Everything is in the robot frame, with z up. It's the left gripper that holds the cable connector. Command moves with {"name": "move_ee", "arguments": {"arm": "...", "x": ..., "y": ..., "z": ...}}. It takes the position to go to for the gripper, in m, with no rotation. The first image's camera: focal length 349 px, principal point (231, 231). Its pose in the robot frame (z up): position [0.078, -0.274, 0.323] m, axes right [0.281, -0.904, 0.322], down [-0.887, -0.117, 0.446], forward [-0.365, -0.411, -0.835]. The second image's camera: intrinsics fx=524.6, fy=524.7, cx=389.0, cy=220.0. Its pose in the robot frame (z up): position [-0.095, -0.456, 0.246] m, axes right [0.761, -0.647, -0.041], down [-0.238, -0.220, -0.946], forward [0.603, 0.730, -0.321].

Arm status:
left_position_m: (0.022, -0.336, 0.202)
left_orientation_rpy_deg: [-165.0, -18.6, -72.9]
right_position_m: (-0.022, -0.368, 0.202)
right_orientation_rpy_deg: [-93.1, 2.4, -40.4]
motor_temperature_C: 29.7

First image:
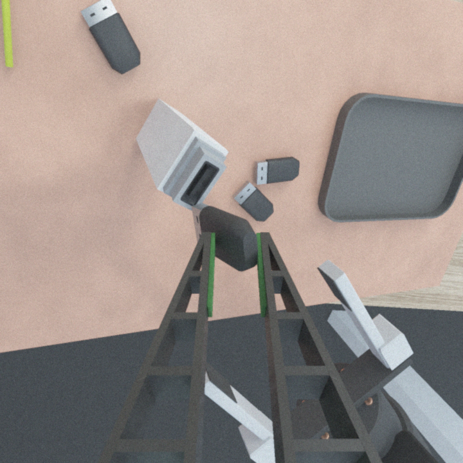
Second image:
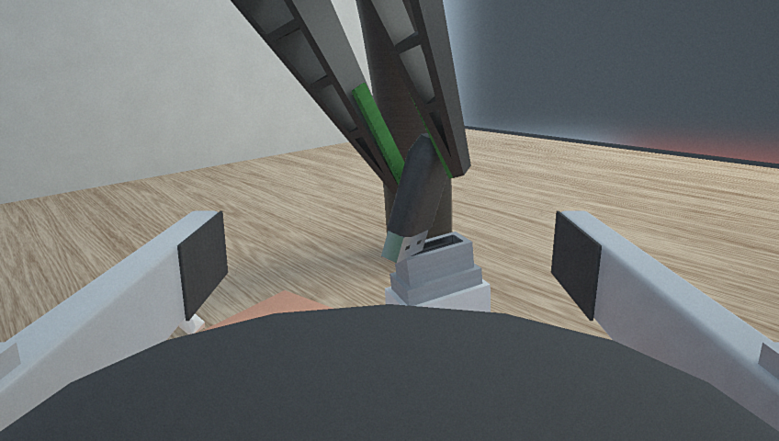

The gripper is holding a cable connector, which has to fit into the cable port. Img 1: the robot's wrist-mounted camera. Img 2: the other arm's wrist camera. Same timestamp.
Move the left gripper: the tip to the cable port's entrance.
{"name": "move_ee", "arguments": {"arm": "left", "x": 0.041, "y": -0.332, "z": 0.199}}
